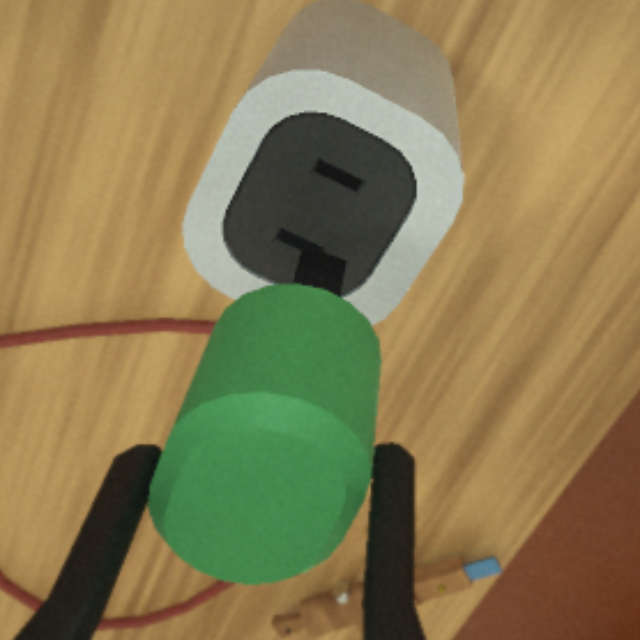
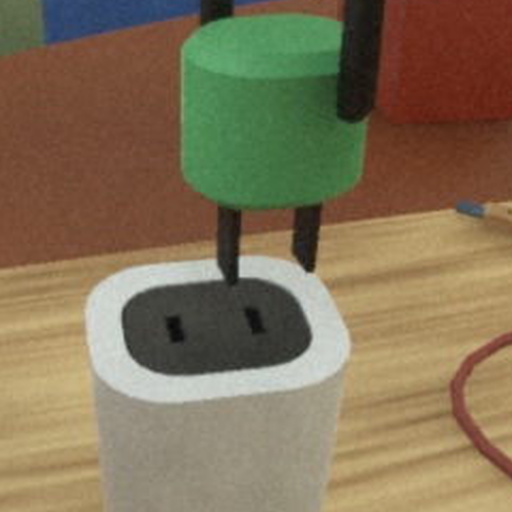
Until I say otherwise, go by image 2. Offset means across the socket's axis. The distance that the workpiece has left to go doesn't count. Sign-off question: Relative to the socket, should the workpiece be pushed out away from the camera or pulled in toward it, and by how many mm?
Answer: In toward the camera, 5.5 mm
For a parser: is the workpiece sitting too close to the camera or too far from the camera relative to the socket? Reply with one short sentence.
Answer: It is too far from the camera.
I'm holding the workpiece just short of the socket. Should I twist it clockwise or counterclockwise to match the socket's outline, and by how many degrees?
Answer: Clockwise, 6 degrees.
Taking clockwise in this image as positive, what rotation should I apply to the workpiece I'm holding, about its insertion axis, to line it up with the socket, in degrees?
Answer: +6°
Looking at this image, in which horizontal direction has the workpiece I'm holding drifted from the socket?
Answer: To the right.
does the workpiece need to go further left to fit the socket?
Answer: yes
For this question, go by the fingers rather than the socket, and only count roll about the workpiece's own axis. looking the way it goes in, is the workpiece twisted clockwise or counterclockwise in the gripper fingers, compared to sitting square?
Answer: clockwise
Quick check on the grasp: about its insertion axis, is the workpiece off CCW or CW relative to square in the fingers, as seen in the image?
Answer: CW
